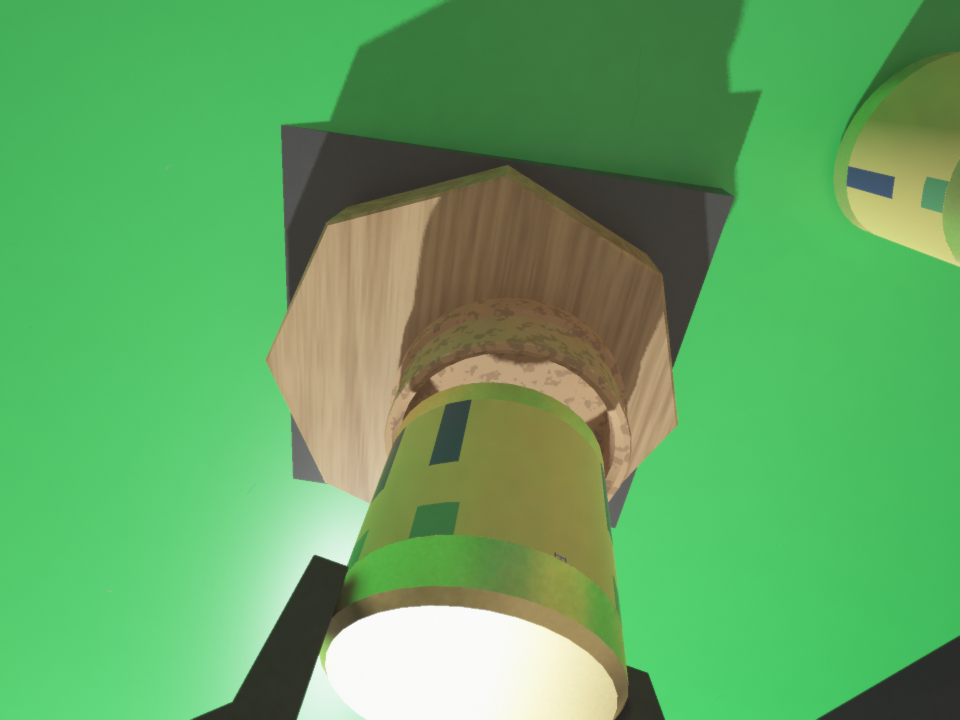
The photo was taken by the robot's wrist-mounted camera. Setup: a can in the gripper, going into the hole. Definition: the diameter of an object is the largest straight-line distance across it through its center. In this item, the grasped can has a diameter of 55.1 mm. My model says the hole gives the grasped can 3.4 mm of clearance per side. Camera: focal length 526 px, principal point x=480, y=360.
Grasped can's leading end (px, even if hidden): x=496, y=462
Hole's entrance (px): x=506, y=452
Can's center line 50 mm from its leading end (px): x=473, y=650
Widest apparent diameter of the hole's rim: 217 px
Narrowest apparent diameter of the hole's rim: 175 px
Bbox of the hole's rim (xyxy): [398, 356, 615, 532]
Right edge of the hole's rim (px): x=615, y=458
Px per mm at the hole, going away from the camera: 2.8
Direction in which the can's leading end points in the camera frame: [0.12, -0.54, 0.83]
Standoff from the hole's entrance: 9 mm
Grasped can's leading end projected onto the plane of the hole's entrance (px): x=498, y=441

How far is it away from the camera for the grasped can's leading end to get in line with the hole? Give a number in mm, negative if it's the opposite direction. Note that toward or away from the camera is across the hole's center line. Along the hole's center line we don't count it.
4

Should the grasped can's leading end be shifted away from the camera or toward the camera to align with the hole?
Away

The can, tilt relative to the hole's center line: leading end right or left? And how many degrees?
Right, 3 deg

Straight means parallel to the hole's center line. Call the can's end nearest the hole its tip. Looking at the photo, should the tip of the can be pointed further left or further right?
It should be pointed further left.

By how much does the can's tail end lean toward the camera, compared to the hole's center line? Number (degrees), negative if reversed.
-5
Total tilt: 6 deg
